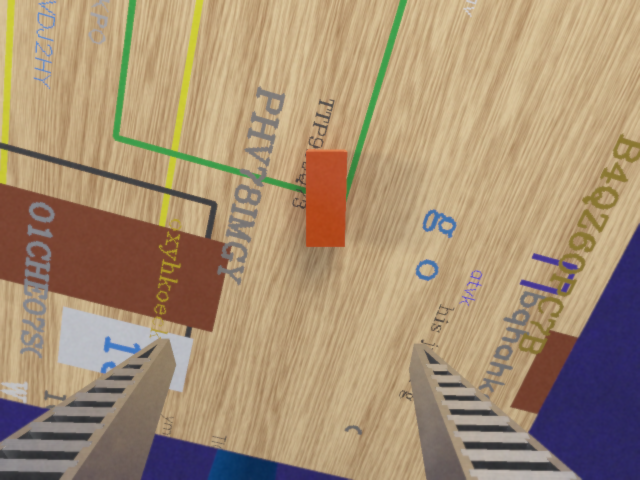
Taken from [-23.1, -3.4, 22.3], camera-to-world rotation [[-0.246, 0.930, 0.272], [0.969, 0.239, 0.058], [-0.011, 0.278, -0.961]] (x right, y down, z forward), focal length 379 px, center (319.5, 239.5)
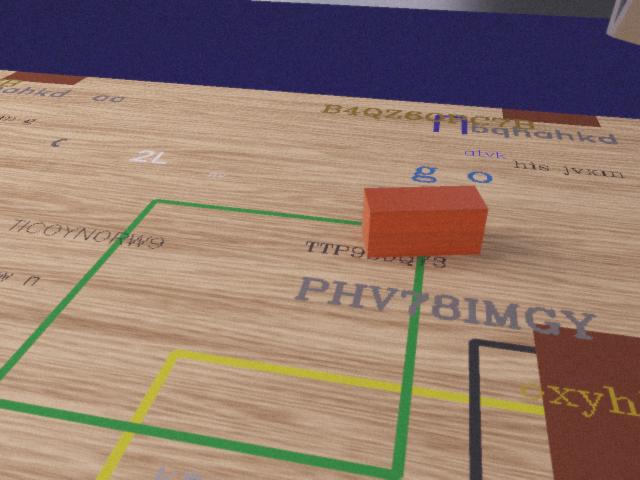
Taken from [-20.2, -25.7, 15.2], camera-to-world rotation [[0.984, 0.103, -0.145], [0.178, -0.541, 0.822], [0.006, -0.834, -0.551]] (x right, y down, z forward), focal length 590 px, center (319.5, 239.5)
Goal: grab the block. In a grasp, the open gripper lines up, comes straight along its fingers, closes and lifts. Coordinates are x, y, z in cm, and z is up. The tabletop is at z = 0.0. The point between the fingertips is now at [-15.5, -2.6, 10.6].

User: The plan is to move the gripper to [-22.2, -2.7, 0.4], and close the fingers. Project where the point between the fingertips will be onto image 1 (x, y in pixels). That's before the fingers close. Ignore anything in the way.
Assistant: [331, 150]

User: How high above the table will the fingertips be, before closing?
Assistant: 0.4 cm

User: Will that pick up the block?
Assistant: Yes

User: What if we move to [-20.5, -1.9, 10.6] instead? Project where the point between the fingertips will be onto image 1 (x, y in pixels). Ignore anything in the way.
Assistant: [350, 225]

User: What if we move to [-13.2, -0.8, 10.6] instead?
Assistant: [325, 418]

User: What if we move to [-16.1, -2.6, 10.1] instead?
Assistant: [297, 331]
